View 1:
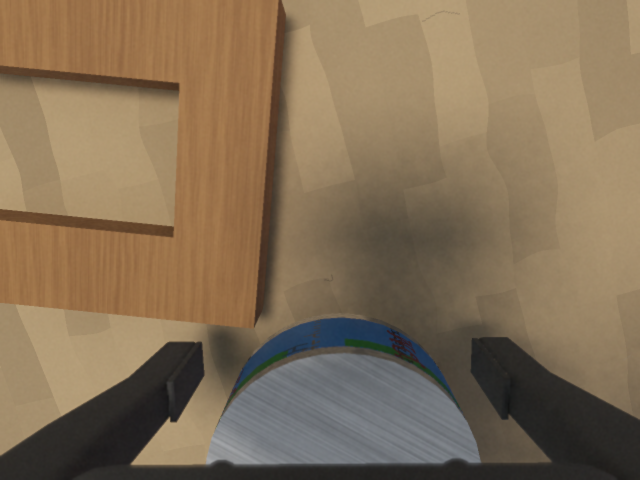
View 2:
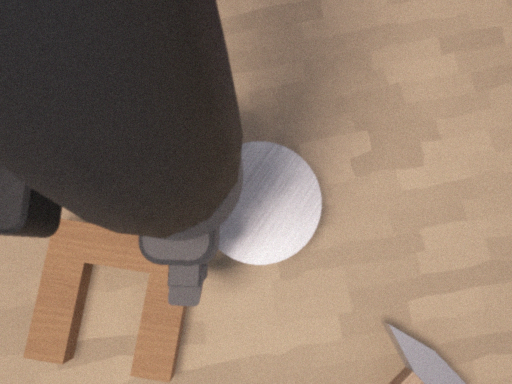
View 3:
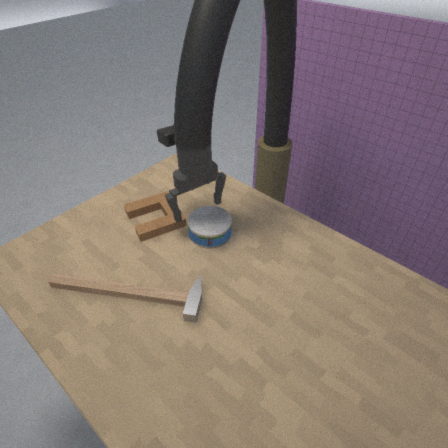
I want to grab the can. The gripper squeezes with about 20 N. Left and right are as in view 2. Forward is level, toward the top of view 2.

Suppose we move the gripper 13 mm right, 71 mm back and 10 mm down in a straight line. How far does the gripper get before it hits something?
About 12 mm
